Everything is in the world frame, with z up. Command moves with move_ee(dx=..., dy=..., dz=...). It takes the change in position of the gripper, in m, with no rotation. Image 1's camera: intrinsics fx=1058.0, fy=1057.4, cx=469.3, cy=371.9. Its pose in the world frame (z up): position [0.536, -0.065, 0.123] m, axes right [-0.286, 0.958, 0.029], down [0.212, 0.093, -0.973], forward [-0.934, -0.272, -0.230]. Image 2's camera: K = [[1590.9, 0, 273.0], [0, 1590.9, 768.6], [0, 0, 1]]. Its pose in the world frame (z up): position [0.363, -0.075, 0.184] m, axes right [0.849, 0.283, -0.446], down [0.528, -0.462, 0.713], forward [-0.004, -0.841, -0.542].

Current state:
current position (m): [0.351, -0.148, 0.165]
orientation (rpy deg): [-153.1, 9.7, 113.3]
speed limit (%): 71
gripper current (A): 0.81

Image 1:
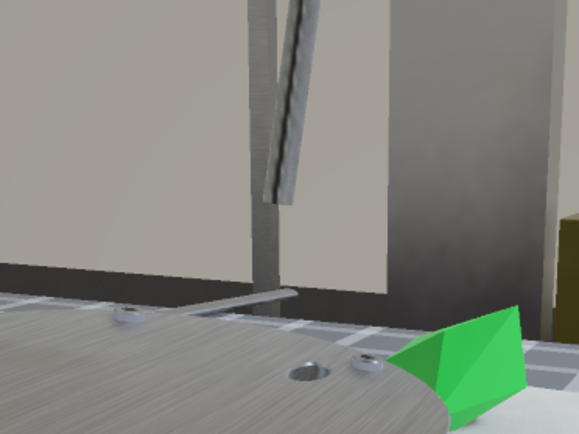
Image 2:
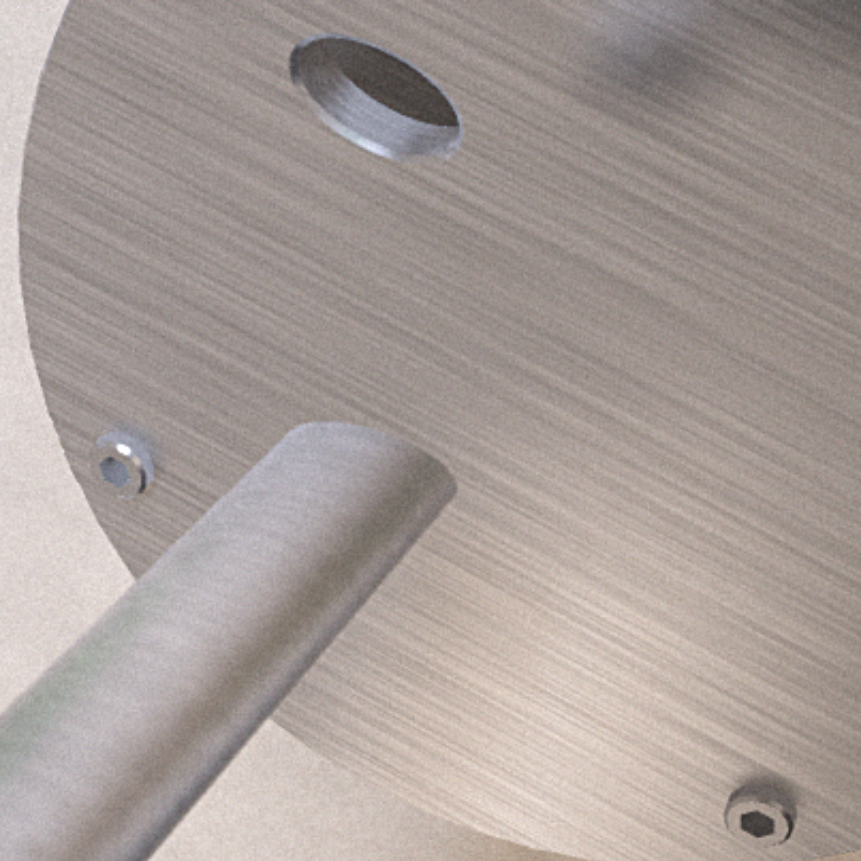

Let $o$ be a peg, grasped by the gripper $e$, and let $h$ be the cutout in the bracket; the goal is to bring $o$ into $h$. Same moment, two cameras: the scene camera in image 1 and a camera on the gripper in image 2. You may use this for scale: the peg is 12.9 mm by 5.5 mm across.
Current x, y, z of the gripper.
[0.351, -0.148, 0.165]

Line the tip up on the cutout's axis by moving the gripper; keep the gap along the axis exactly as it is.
move_ee(dx=-0.017, dy=0.003, dz=-0.001)

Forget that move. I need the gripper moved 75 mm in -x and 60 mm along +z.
move_ee(dx=-0.075, dy=0.000, dz=0.060)
